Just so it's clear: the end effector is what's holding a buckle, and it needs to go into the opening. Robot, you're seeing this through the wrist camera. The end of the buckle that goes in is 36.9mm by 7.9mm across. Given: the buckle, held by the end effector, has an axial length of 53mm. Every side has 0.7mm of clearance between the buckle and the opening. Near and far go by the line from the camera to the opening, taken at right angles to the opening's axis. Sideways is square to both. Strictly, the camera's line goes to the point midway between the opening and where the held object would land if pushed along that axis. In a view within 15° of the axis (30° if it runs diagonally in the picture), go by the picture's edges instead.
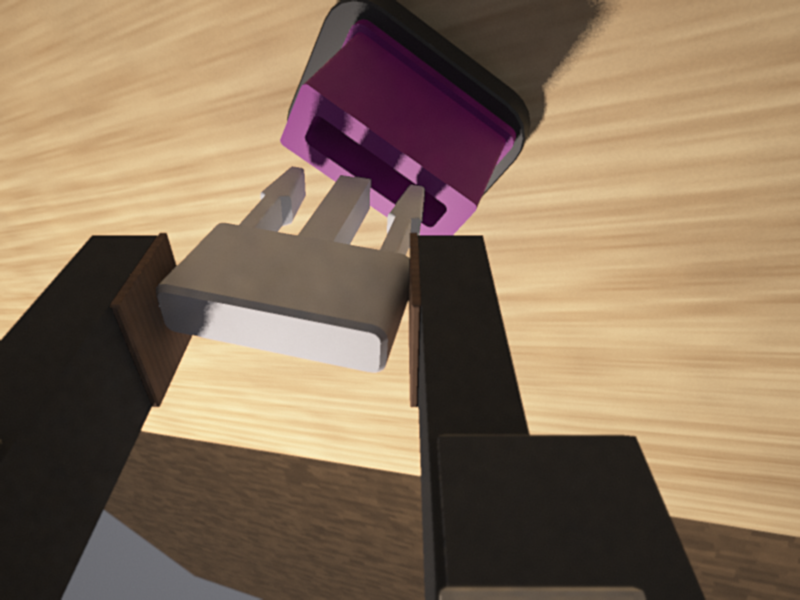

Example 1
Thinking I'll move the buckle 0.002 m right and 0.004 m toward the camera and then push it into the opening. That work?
Not yet. Swing the buckle's rear end 11.5 degrees away from the camera, pivoting on its leading end. Turn it 27.7 degrees clockwise, as seen from its rear end. Then make that move, and slide it straight in.

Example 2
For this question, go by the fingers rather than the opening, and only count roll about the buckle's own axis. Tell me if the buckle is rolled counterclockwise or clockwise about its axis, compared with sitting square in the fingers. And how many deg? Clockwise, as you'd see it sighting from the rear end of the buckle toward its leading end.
clockwise, 3.4 degrees
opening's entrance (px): (375, 174)
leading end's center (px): (355, 191)
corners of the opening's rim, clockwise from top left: (315, 112), (449, 207), (431, 229), (302, 140)
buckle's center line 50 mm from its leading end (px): (273, 322)
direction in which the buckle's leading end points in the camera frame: [0.22, -0.60, 0.77]
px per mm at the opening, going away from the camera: 3.2
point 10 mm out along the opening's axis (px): (359, 197)
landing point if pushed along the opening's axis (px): (363, 181)
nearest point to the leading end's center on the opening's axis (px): (368, 184)
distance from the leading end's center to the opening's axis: 0.005 m
